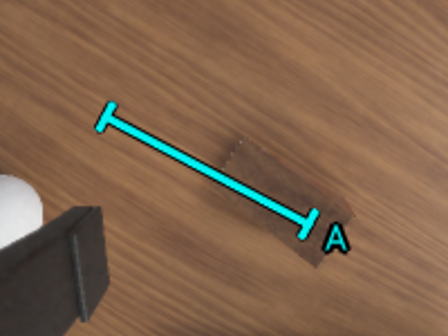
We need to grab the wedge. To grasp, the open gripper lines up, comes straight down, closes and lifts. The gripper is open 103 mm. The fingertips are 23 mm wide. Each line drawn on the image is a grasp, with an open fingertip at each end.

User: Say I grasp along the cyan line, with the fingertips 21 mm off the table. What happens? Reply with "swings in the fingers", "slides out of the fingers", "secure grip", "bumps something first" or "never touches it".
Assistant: bumps something first
